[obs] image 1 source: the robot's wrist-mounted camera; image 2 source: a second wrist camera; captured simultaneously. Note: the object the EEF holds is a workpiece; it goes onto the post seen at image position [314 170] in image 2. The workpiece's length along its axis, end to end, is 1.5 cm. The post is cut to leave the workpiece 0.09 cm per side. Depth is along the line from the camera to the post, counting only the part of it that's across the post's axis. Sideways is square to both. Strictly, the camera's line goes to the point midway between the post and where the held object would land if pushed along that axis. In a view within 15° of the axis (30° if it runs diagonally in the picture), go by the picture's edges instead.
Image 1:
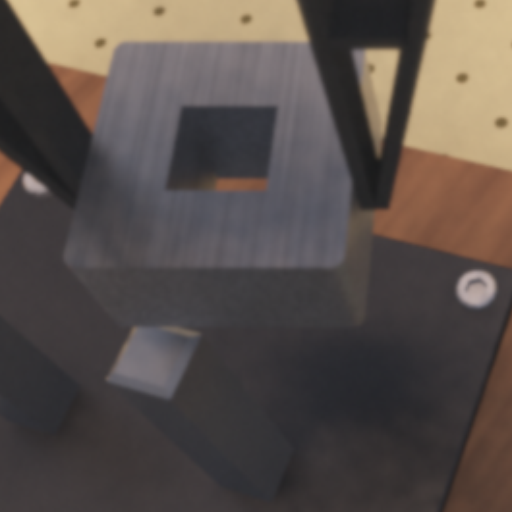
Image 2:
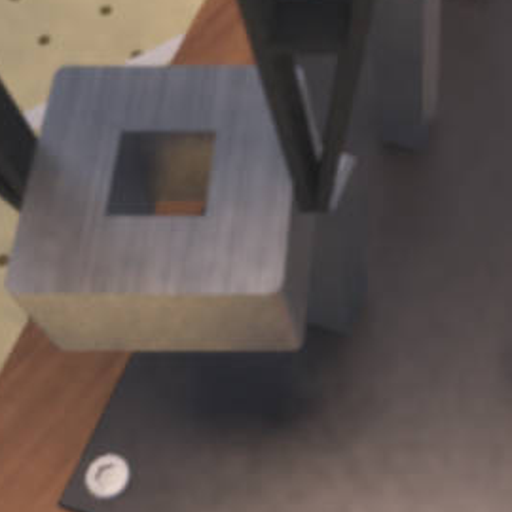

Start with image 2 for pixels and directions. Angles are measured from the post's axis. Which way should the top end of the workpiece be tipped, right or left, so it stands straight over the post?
It should be tipped right.
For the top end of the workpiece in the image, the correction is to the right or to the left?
right
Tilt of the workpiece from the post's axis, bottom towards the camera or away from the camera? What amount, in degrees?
towards, 2 degrees
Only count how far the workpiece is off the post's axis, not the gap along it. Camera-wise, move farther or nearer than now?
Farther
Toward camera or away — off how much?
8.6 mm toward the camera.
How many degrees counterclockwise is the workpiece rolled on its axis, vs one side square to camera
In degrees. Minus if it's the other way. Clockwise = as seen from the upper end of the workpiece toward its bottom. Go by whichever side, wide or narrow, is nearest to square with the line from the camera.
-30
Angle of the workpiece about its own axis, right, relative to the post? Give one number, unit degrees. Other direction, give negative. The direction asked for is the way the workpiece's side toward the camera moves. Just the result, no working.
17
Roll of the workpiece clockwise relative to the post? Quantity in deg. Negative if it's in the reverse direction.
-17
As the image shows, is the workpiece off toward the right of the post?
No
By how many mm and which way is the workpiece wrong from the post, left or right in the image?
14.9 mm left
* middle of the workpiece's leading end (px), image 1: (255, 217)
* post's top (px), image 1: (151, 354)
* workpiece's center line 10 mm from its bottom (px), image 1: (233, 170)
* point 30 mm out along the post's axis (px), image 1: (27, 221)
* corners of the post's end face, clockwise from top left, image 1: (139, 322), (189, 336), (163, 387), (113, 372)
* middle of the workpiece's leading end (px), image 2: (194, 239)
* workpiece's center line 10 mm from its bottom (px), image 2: (172, 194)
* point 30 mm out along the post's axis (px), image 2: (291, 18)
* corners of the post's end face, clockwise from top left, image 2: (300, 143), (346, 157), (329, 198), (281, 184)
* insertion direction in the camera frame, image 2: [-0.05, 0.50, 0.87]
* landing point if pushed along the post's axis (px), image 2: (205, 265)
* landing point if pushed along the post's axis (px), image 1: (272, 246)
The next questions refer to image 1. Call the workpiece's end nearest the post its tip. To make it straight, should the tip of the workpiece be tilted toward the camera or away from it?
The tip should be tilted 3° toward the camera.
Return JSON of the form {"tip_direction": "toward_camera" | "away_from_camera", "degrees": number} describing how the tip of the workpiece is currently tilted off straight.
{"tip_direction": "away_from_camera", "degrees": 3}
